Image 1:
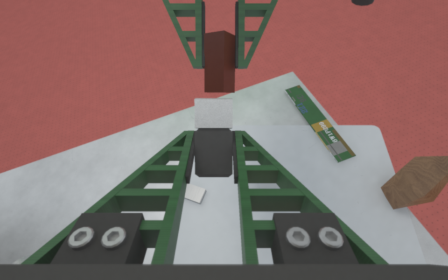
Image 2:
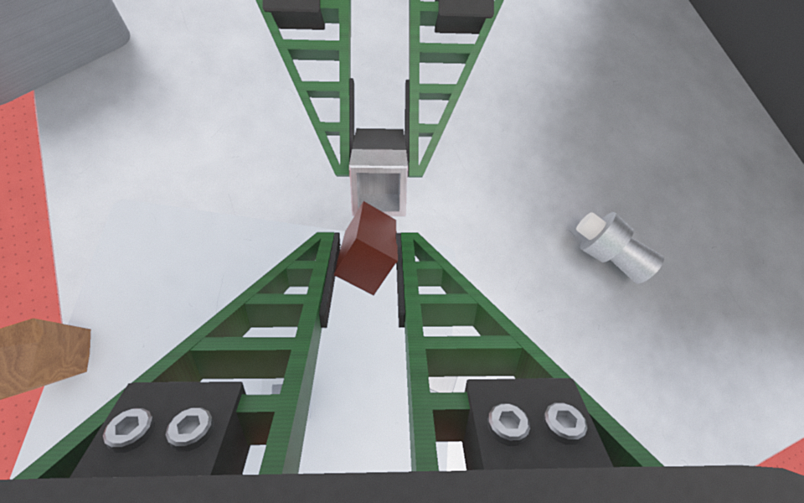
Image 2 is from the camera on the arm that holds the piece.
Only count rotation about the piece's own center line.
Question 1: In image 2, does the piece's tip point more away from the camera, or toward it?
away

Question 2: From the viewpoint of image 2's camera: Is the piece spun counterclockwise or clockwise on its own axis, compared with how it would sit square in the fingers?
clockwise

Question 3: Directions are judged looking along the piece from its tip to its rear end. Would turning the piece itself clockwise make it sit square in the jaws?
yes

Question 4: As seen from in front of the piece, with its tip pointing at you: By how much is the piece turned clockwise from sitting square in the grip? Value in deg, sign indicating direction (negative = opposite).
-31

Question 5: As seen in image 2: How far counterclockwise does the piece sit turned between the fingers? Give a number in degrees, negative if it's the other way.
-31
